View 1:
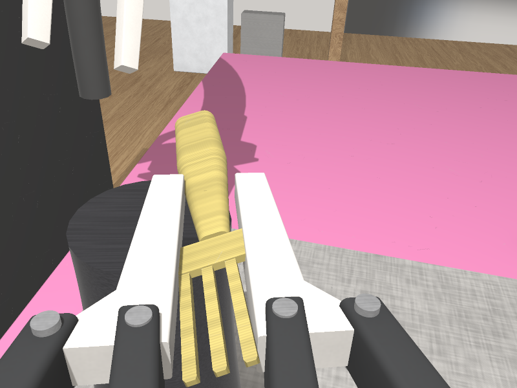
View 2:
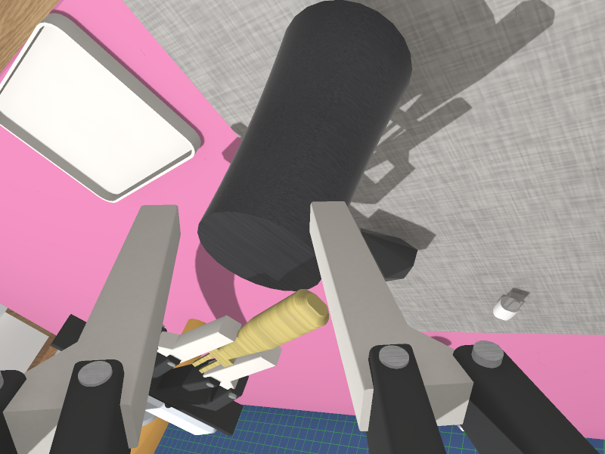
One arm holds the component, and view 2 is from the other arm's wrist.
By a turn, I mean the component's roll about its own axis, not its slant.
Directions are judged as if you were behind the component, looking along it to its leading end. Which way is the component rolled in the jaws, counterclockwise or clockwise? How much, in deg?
counterclockwise, 16°
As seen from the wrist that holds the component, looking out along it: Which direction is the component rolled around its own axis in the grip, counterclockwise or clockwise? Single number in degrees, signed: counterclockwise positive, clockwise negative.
+16
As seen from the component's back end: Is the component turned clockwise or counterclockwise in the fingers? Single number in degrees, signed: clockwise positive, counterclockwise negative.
-16
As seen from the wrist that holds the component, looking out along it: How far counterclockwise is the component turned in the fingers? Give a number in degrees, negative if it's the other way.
+16
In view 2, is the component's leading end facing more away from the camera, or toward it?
toward
